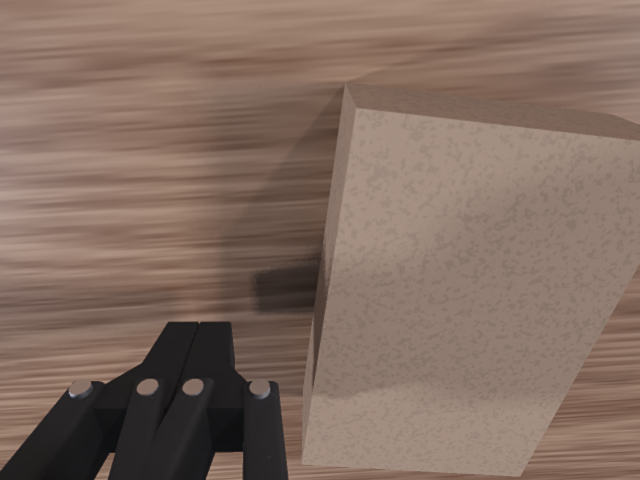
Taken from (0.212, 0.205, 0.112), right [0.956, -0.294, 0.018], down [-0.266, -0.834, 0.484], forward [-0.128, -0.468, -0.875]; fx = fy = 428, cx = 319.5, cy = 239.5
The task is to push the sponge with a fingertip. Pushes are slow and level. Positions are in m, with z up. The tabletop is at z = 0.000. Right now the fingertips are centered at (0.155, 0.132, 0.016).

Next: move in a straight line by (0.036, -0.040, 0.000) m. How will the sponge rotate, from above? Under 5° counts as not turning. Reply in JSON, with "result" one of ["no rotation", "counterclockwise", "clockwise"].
{"result": "counterclockwise"}

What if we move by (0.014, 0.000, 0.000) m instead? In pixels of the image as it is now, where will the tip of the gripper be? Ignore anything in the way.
(248, 330)
